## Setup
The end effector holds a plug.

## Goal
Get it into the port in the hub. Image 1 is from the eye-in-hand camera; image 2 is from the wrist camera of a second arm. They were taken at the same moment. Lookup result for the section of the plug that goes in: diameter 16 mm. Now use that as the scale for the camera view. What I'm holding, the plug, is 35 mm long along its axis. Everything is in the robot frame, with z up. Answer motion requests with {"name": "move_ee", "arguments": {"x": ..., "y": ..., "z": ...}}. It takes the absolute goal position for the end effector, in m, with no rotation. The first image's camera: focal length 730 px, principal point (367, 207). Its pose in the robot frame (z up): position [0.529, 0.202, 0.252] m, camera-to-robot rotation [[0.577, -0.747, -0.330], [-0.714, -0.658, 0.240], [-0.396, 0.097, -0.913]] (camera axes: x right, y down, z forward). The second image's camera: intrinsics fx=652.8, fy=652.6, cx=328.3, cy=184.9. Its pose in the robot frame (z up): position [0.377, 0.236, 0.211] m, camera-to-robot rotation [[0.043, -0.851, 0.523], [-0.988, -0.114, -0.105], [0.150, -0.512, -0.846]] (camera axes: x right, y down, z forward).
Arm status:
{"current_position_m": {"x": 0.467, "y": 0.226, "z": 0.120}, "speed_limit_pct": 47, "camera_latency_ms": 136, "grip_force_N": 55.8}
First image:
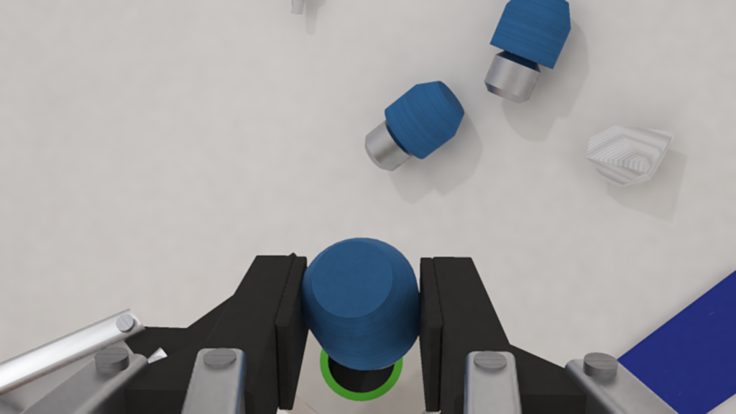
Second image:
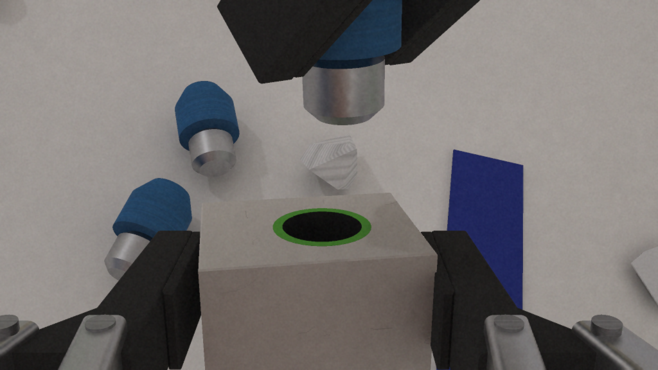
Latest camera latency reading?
136 ms
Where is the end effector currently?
{"x": 0.467, "y": 0.226, "z": 0.120}
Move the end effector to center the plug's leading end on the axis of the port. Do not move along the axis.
{"name": "move_ee", "arguments": {"x": 0.466, "y": 0.230, "z": 0.120}}
